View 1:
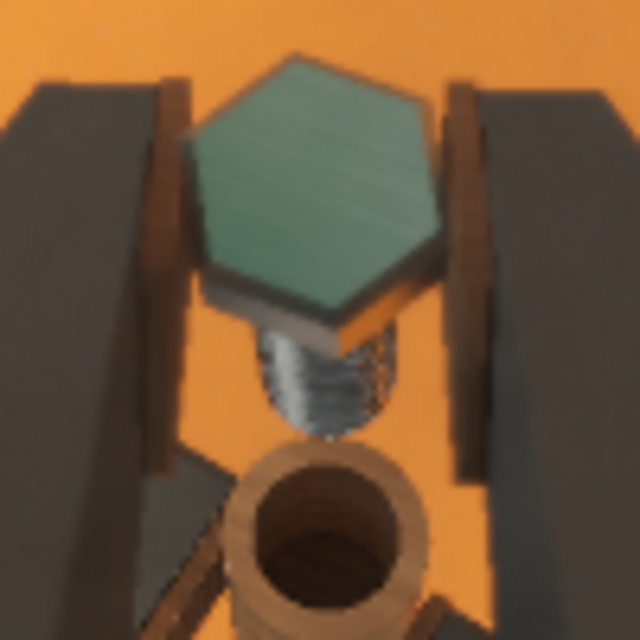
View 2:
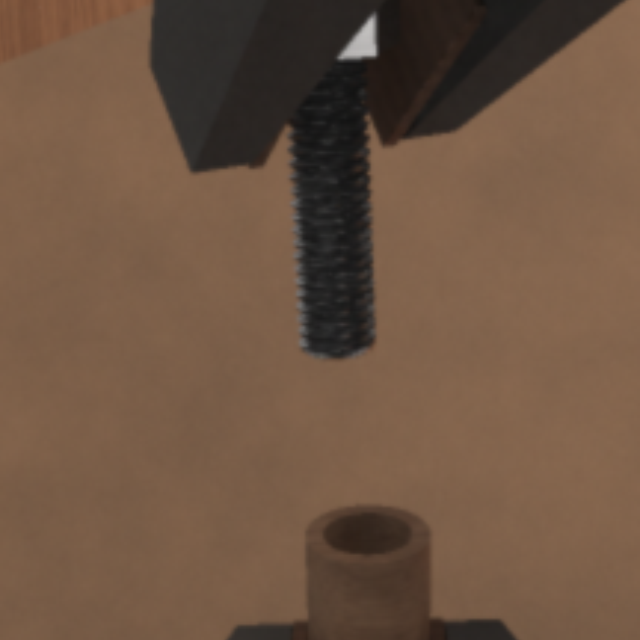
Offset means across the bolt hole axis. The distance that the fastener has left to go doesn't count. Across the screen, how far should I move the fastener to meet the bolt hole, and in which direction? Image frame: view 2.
2.7 mm to the right
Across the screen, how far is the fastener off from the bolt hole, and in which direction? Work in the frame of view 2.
2.7 mm to the left
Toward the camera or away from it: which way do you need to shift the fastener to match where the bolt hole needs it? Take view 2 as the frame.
Toward
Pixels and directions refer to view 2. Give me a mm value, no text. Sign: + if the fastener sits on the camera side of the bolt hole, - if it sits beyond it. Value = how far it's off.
-4.7
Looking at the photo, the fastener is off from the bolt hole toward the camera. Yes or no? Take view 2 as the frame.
No
